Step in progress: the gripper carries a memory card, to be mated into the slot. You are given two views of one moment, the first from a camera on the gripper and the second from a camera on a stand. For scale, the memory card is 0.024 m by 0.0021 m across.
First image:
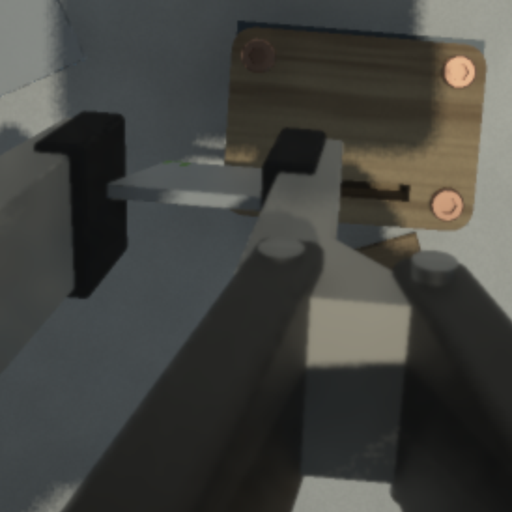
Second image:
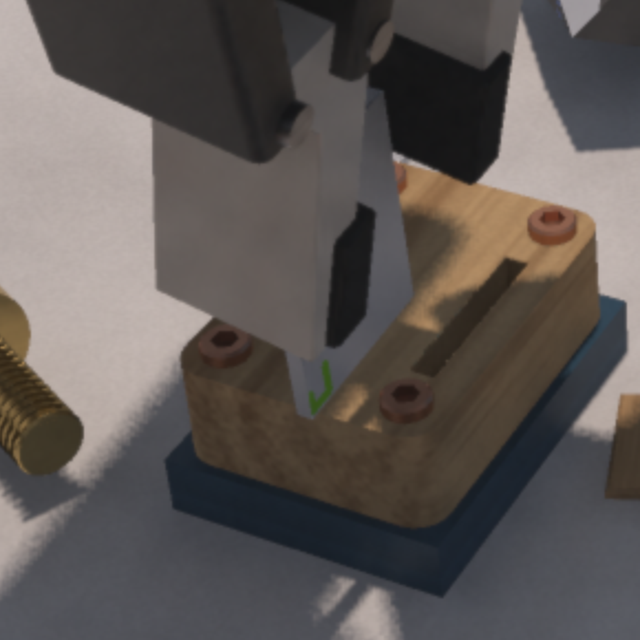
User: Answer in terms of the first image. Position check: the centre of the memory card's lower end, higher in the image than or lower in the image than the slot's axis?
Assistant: higher
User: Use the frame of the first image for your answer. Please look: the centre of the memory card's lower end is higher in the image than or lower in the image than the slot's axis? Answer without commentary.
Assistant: higher
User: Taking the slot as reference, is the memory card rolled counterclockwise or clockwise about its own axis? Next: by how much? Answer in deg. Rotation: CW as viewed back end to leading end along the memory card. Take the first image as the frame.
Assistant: 0°
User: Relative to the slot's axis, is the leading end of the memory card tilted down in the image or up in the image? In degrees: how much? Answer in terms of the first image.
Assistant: down, 1°
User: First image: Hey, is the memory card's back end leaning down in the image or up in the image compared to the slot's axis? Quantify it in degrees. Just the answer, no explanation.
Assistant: up, 1°
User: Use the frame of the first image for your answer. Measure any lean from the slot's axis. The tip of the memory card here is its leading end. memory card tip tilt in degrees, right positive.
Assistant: 2
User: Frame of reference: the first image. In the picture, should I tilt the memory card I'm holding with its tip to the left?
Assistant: Yes
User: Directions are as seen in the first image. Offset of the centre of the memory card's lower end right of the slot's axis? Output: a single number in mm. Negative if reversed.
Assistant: -21.2
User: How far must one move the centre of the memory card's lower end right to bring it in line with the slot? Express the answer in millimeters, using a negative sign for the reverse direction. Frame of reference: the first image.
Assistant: 21.2
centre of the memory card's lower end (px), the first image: [231, 171]
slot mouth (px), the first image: [346, 188]
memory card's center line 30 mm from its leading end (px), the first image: [190, 196]
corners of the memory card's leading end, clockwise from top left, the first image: [168, 160], [295, 171], [295, 182], [167, 171]
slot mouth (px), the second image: [470, 314]
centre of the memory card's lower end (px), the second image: [357, 355]
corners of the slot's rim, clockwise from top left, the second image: [505, 256], [528, 262], [433, 376], [409, 369]
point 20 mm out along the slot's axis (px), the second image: [460, 189]
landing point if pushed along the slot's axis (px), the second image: [363, 409]
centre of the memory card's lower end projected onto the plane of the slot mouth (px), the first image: [238, 165]
